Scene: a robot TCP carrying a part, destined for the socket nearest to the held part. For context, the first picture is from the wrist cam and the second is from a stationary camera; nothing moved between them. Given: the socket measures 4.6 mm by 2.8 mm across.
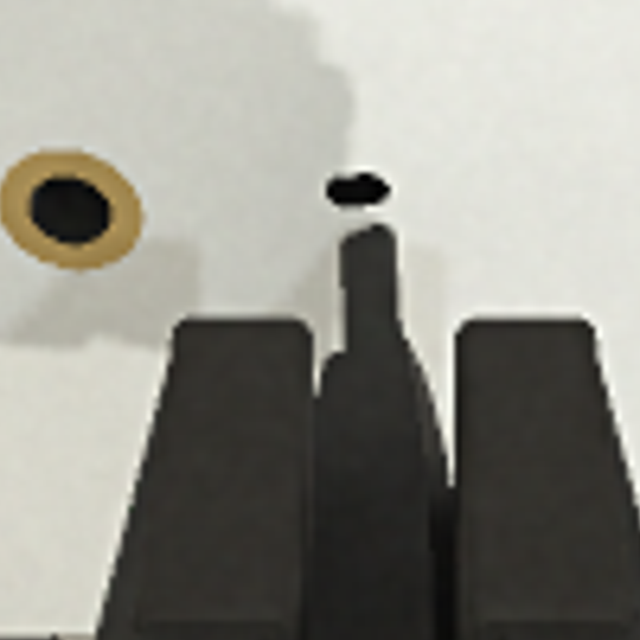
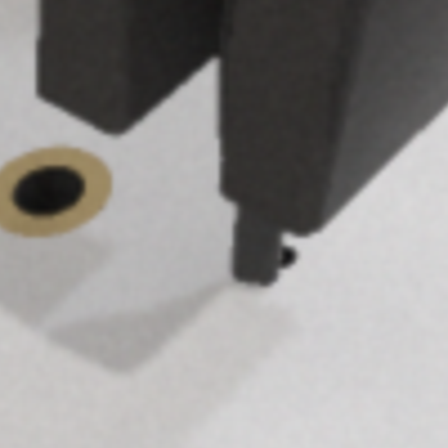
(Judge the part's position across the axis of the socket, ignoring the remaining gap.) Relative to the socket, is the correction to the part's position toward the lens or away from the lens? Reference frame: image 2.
Away from the lens

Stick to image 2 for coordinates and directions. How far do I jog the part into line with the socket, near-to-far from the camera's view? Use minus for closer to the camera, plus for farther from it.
+3.1 mm

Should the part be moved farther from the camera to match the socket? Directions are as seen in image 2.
Yes

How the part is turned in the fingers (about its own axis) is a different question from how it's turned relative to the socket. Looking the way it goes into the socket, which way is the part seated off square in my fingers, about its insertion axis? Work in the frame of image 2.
Counterclockwise

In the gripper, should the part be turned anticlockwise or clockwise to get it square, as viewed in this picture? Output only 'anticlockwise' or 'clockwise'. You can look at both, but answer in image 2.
clockwise

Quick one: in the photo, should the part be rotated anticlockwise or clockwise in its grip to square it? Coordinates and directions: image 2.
It should be rotated clockwise in its grip.

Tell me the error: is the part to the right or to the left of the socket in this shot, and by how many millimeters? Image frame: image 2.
To the left, 1.5 millimeters

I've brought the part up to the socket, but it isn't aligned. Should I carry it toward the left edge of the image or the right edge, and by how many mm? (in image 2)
The right edge, 1.5 mm

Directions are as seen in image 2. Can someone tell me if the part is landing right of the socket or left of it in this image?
It's landing left of it.

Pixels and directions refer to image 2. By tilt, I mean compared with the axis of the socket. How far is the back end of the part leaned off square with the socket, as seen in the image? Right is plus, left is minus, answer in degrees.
8°
